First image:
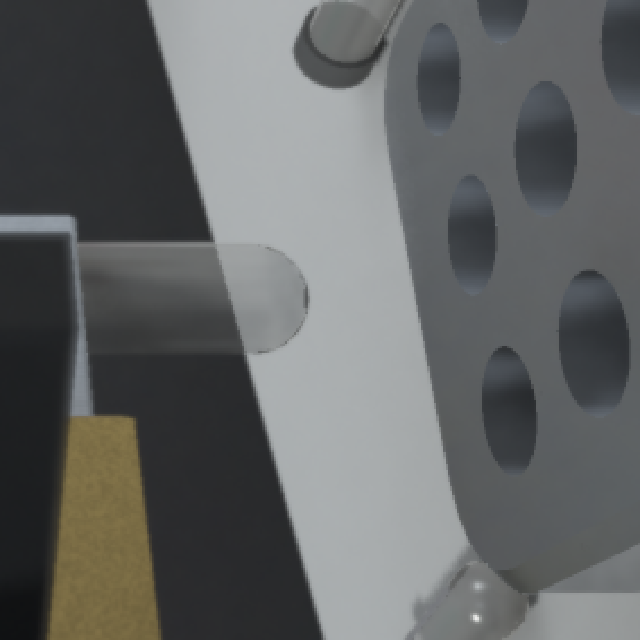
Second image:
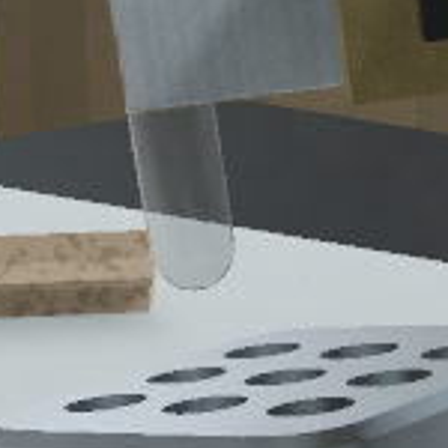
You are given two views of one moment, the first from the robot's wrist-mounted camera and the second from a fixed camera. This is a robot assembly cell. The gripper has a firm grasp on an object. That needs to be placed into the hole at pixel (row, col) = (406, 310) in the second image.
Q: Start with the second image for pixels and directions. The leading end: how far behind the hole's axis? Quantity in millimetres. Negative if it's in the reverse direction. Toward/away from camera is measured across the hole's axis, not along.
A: 4.8
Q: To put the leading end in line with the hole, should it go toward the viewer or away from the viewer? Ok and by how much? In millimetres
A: 4.8 mm toward
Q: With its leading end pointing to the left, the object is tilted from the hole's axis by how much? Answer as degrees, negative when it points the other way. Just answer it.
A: -1.6
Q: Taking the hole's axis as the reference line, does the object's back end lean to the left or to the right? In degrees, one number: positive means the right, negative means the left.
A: -1.6
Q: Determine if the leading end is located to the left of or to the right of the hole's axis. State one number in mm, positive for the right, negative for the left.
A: -12.2
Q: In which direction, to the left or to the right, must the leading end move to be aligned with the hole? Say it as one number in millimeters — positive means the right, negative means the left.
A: 12.2
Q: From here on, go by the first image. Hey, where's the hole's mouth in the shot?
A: [508, 410]
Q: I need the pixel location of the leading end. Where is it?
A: [306, 298]
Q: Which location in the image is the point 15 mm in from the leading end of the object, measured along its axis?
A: [151, 298]
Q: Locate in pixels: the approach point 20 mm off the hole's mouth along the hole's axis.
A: [287, 412]
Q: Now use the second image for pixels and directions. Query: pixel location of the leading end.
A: [199, 288]
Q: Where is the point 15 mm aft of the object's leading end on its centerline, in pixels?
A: [179, 166]
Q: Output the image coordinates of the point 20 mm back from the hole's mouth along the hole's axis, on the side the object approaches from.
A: [292, 245]
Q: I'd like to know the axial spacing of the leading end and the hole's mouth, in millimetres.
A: 15.6
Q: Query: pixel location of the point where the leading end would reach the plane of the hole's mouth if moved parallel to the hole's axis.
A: [215, 411]
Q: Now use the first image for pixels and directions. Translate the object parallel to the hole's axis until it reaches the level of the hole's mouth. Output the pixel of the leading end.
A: [466, 297]
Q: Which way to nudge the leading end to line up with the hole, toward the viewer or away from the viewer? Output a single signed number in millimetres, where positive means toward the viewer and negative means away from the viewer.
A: 7.9
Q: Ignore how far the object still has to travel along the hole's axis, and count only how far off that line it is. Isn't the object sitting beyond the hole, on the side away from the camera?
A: Yes
